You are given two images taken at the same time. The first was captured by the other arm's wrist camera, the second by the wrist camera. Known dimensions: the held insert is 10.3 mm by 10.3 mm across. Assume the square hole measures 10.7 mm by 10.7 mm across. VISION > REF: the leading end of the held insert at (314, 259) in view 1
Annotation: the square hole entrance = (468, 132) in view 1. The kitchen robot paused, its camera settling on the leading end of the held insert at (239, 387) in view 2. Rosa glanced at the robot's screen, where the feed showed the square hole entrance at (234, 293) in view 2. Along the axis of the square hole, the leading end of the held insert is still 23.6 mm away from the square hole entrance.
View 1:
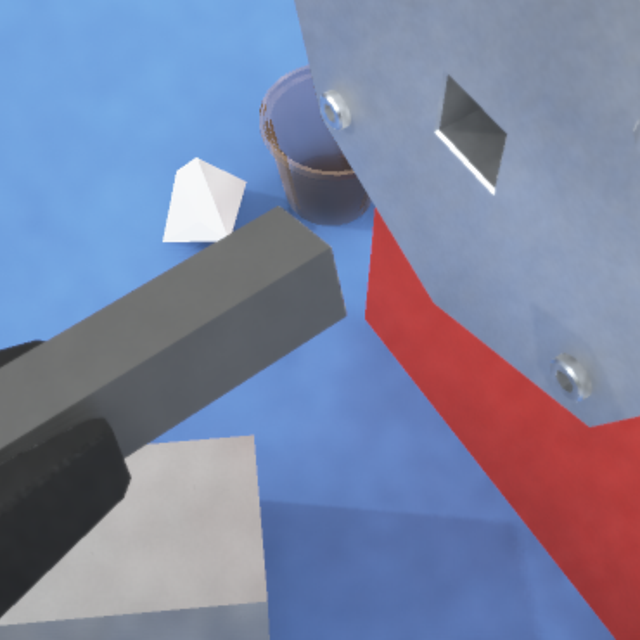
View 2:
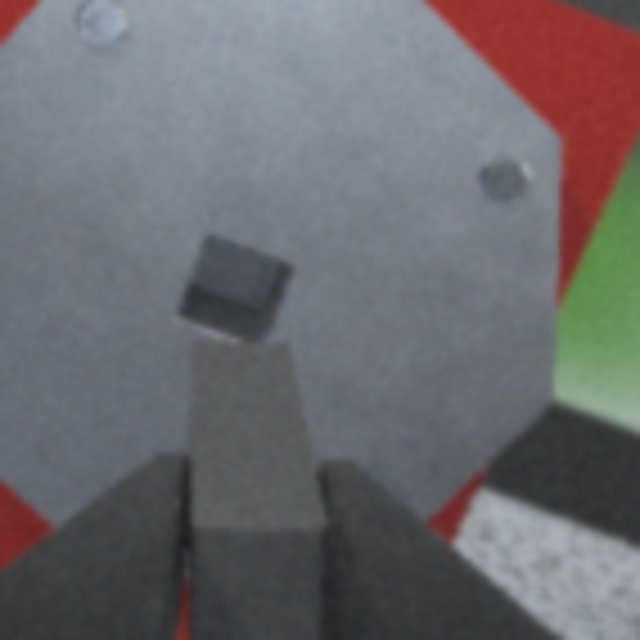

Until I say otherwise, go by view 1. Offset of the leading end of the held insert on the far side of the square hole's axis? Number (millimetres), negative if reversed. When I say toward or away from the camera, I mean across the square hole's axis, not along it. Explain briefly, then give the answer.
View 1: tip at (314, 259), square hole at (468, 132)
View 2: tip at (239, 387), square hole at (234, 293)
Let g be the gap along the axis, d the offset away from view 1's camera, and s the offset downward in view 1
s ≈ 4.2 mm
In view 1 it looks 21.9 mm out along the axis: 0.89 g + 0.46 d - 0.01 s = 21.9
In view 2 it looks 1.5 mm across the axis (right is positive): -0.7 d + 0.71 s = 1.5
Solving: g = 23.6 mm, d = 2.1 mm
So: 2.1
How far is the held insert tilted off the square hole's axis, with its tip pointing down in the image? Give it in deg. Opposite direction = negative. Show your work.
Tip at (314, 259)
30 mm back along its center line: (81, 401)
If it were straight, that would be at (75, 391)
The difference has a component of 12.2 px down in the image
At about 9.7 px/mm, that's 12.2 / 9.7 = 1.3 mm
Its back end leans asin(1.3 / 30) = 2° that way, so its tip points up in the image
So: -2
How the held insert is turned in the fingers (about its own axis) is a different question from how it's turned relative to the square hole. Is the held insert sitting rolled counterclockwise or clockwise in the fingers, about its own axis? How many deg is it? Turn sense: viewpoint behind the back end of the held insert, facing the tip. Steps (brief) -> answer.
Across its tip, its midline runs from (305, 224) to (322, 292)
Square in the fingers, that would run from (305, 224) to (322, 292)
So it's rolled about 0°
So: 0°
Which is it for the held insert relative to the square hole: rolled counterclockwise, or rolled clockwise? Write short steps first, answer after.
Across its tip, its midline runs from (305, 224) to (322, 292)
Matched to the square hole, that would run from (315, 233) to (313, 283)
So it's rolled about 19° counterclockwise
So: Counterclockwise
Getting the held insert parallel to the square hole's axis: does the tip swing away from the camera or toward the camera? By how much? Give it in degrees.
Toward, 1°
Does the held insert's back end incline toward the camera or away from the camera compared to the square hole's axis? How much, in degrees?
Toward, 1°
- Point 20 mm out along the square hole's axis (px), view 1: (328, 208)
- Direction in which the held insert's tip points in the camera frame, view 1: [0.82, -0.45, 0.35]
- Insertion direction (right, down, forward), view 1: [0.85, -0.42, 0.32]
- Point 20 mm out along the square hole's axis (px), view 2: (230, 336)
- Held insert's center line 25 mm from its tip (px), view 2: (246, 470)
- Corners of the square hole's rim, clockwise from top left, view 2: (208, 235), (292, 268), (260, 349), (176, 317)
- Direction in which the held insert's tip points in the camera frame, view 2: [-0.02, -0.26, 0.97]
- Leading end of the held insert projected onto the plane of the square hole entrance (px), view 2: (243, 330)
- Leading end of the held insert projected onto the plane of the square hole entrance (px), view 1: (479, 168)
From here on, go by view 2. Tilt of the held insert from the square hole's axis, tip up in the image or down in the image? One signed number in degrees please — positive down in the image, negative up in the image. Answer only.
-1
